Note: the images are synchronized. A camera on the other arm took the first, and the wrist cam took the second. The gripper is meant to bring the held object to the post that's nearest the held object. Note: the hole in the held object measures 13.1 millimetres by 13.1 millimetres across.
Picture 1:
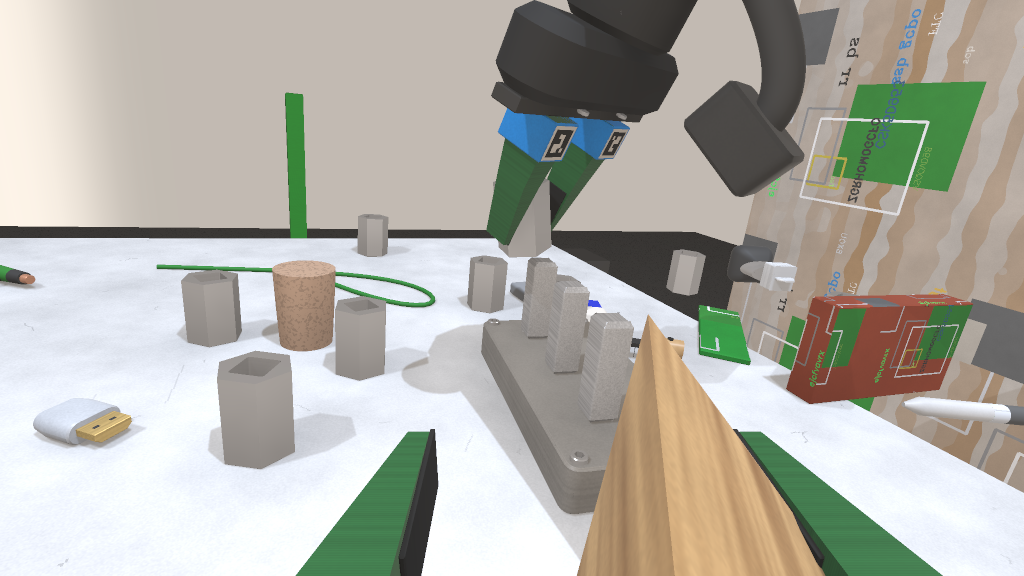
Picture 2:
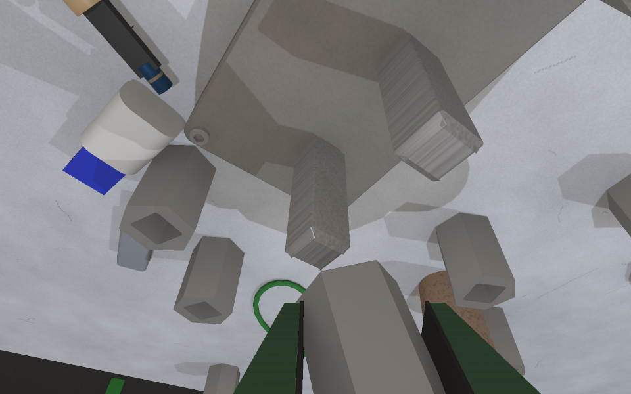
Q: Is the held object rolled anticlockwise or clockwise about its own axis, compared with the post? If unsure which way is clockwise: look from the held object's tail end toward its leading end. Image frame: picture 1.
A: Anticlockwise
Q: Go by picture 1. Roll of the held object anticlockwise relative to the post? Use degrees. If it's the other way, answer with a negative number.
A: +7
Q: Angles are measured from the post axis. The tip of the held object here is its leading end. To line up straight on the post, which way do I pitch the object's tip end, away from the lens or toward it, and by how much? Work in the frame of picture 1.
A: Toward the lens, 12°
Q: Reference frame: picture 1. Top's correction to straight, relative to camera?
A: 12° away from the camera.
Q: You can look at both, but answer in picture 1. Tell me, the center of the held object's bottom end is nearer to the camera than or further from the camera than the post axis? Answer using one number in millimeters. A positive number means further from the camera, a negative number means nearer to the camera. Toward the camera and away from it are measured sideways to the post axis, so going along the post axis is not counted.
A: -2
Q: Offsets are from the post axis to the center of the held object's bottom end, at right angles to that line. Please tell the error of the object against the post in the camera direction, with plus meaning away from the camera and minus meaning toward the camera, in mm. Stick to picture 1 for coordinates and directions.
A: -2 mm
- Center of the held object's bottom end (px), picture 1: [524, 247]
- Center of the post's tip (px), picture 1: [543, 259]
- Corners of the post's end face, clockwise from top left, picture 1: [530, 257], [549, 257], [556, 262], [536, 262]
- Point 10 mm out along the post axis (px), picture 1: [545, 241]
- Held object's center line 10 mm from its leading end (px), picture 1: [523, 229]
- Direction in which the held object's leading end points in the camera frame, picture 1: [0.07, 0.87, 0.48]
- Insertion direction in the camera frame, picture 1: [-0.10, 0.95, 0.31]
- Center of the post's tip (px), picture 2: [317, 255]
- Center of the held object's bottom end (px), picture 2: [346, 291]
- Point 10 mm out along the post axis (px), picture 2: [316, 289]
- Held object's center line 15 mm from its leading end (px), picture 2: [365, 348]
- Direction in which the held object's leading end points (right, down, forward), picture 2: [-0.22, -0.68, 0.70]
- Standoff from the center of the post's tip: 6 mm
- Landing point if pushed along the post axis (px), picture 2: [345, 271]
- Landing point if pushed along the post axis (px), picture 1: [523, 258]
